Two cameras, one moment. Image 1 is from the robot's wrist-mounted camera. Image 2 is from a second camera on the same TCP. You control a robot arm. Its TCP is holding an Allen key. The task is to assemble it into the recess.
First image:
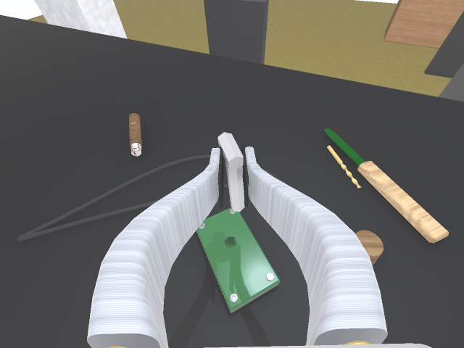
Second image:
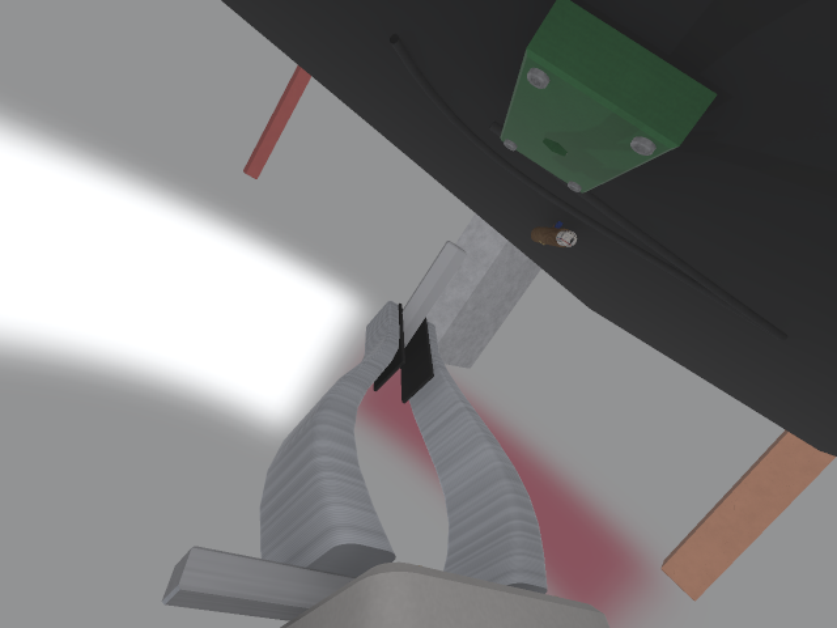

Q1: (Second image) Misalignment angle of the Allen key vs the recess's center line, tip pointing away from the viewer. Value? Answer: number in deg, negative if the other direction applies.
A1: -4
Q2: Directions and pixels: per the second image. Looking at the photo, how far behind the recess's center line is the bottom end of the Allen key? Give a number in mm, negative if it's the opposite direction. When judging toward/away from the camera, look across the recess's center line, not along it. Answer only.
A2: 3.0
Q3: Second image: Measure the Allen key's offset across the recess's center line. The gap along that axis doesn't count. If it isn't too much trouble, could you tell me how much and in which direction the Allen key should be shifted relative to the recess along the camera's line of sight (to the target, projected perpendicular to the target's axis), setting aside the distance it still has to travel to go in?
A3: 3.0 mm toward the camera
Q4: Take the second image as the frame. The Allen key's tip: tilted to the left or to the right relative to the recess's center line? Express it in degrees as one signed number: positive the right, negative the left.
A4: 0
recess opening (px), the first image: [230, 242]
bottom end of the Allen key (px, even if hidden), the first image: [237, 206]
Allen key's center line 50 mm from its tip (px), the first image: [233, 152]
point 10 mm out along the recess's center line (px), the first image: [229, 237]
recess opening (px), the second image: [555, 147]
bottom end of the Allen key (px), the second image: [457, 246]
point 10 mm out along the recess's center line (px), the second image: [537, 174]
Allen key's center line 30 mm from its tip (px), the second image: [413, 313]
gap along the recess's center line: 44.6 mm
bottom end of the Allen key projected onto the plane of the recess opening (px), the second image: [530, 135]
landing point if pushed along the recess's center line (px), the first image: [238, 233]
